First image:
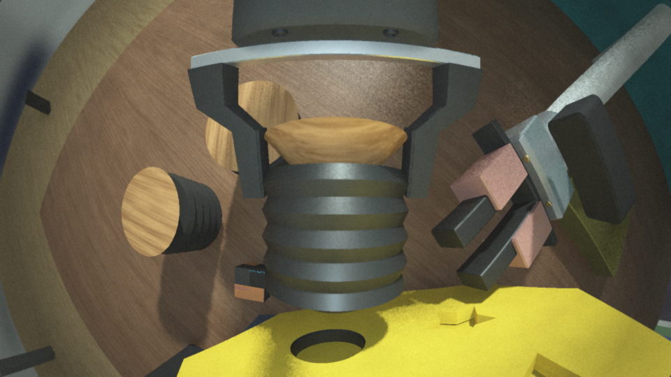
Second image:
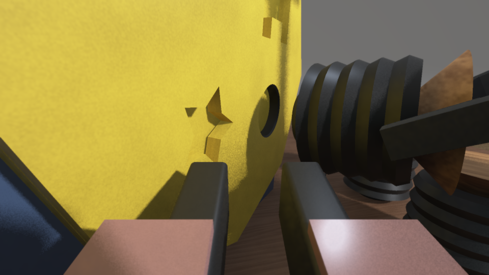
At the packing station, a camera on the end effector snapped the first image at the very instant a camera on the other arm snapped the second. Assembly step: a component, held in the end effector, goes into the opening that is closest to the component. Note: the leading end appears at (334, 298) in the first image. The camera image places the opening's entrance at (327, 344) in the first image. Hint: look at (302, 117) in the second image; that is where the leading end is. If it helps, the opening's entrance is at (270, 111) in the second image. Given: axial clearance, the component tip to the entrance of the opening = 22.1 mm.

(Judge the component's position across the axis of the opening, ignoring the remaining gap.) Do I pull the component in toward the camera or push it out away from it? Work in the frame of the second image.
Push it out away from the camera, 5.4 mm.
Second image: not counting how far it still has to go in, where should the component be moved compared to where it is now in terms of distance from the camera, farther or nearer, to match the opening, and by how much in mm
farther, 5.4 mm
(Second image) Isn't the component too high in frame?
No
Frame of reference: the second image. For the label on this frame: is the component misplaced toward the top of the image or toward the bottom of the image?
Bottom
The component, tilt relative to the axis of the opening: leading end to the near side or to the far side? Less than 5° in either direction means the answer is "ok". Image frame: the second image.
Far side
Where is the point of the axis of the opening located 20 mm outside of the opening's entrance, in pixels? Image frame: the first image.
(322, 304)
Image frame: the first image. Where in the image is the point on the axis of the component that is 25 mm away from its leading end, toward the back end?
(335, 241)
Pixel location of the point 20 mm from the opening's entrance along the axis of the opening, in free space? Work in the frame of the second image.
(301, 115)
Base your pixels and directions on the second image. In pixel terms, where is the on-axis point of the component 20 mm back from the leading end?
(339, 119)
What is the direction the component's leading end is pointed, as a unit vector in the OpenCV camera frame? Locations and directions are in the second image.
[-0.82, -0.09, 0.57]
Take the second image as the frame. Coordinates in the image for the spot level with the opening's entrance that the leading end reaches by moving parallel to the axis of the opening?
(266, 112)
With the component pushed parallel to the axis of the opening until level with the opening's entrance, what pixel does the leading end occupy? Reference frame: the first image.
(340, 342)
